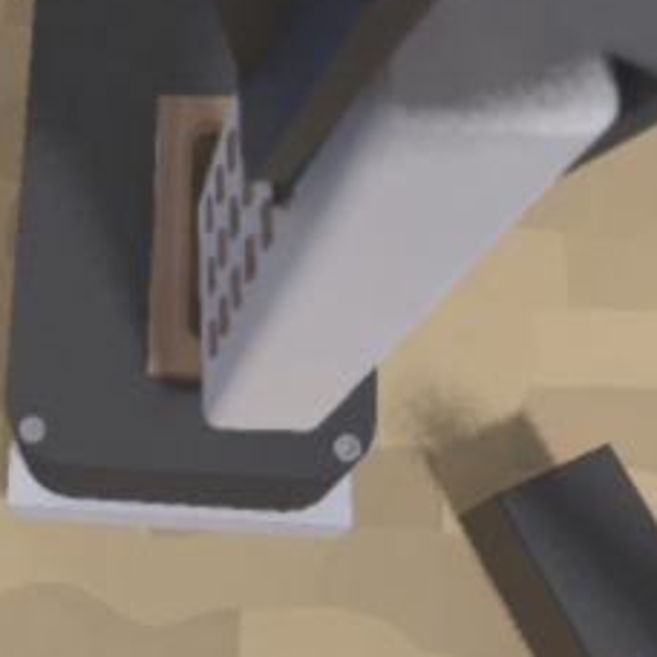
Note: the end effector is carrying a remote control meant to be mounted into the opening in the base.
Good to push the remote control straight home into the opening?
No. Swing the remote control's back end 3° to the left, pivoting on its tip. Turn it 3° clockwise, as seen from its back end. Move the remote control 5.6 mm to the left and 20.4 mm away from the viewer. Then slide it straight in.
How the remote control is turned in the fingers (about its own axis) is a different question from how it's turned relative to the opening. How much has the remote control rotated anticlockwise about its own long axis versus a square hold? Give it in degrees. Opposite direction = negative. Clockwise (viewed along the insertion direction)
0
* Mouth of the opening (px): (245, 231)
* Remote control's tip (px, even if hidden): (257, 310)
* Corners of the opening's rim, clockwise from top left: (192, 127), (301, 131), (302, 343), (186, 337)
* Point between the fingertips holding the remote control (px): (370, 104)
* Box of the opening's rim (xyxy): [186, 127, 302, 343]
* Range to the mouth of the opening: 24.2 cm
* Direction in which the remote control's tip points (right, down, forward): [0.03, 0.34, 0.94]
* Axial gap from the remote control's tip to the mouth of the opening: 21.5 mm
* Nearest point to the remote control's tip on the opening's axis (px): (257, 187)
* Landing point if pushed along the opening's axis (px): (245, 345)
